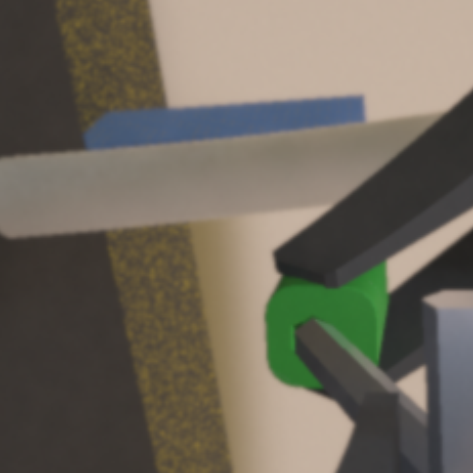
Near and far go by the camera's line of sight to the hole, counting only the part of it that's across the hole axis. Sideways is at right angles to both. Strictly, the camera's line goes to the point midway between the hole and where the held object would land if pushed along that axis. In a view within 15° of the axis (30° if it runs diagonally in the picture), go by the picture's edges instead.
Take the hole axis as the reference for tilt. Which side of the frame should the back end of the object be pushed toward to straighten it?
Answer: Left
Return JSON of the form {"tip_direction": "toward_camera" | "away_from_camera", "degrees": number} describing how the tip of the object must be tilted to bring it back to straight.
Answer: {"tip_direction": "toward_camera", "degrees": 15.7}
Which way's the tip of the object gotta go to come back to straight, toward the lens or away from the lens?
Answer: Toward
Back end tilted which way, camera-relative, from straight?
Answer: Toward the camera.
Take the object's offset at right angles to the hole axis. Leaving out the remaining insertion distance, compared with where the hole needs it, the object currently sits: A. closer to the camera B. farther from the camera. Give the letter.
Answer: A
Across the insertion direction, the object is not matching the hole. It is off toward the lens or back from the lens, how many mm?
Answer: Toward the lens, 5.3 mm.
